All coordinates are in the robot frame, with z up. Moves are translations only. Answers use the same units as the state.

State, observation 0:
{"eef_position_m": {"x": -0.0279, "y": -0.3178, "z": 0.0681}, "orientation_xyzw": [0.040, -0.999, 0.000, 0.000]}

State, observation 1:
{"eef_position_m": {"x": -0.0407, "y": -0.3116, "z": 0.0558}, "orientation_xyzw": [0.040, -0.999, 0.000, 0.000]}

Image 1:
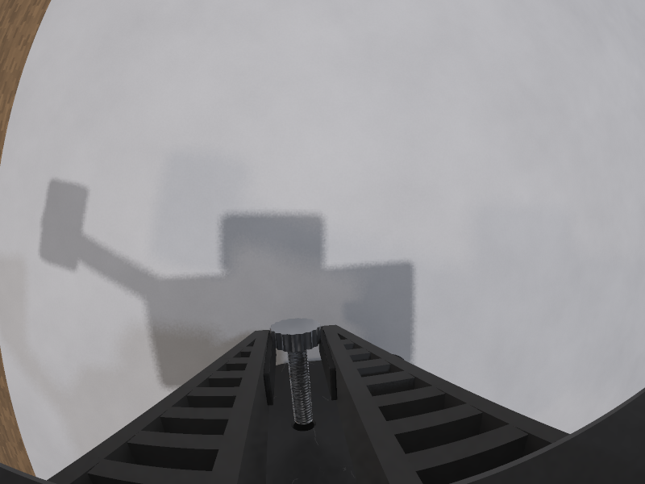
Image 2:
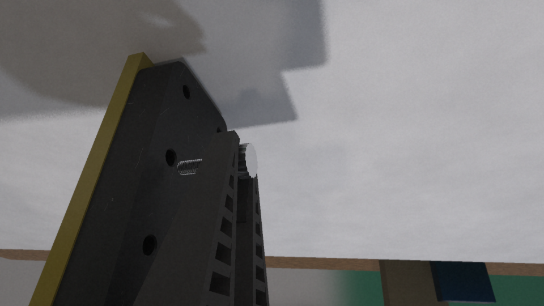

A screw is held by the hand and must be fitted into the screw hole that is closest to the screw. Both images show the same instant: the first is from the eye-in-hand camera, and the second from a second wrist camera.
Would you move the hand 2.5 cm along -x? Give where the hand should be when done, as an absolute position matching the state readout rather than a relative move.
{"x": -0.0657, "y": -0.3116, "z": 0.0558}
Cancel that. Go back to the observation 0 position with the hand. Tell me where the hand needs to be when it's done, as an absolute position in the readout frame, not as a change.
{"x": -0.0279, "y": -0.3178, "z": 0.0681}
